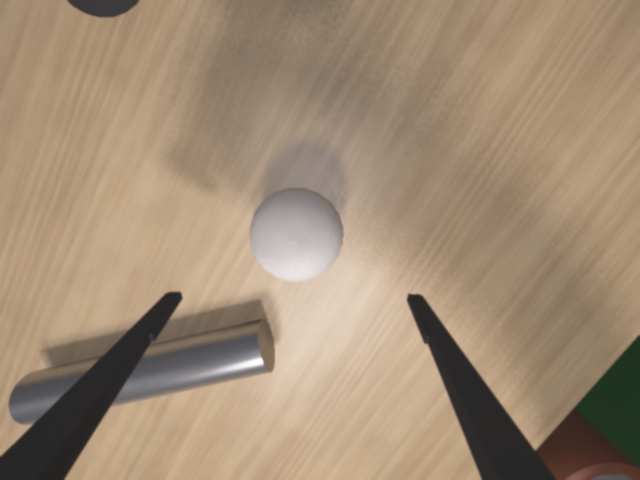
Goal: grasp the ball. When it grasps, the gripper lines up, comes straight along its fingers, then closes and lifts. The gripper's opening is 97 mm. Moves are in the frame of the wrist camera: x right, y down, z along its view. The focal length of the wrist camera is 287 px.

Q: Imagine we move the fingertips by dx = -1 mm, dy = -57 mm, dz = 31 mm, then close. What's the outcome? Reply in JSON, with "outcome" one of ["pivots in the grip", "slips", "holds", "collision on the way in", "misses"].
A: {"outcome": "misses"}

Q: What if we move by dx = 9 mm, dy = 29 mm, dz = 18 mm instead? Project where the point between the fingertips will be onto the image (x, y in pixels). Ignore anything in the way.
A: [317, 346]

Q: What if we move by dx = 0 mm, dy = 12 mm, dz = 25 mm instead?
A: [299, 310]

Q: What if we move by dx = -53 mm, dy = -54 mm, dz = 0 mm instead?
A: [173, 169]

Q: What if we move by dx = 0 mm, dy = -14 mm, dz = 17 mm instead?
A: [297, 259]
